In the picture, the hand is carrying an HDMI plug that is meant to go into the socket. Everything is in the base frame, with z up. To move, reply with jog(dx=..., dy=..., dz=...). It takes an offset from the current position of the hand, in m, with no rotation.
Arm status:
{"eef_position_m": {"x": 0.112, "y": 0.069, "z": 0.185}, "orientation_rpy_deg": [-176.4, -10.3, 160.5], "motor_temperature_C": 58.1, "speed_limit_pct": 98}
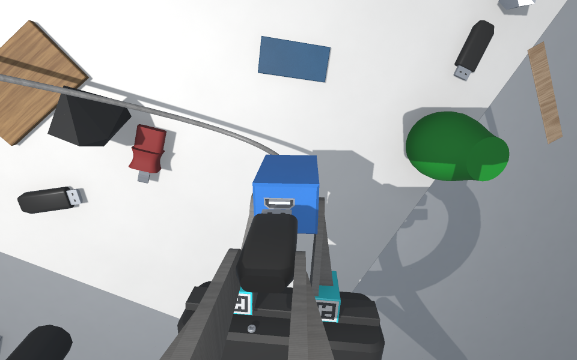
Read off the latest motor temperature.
58.1 C

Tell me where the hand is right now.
{"x": 0.112, "y": 0.069, "z": 0.185}

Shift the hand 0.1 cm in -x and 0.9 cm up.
jog(dx=-0.001, dy=0.000, dz=0.009)
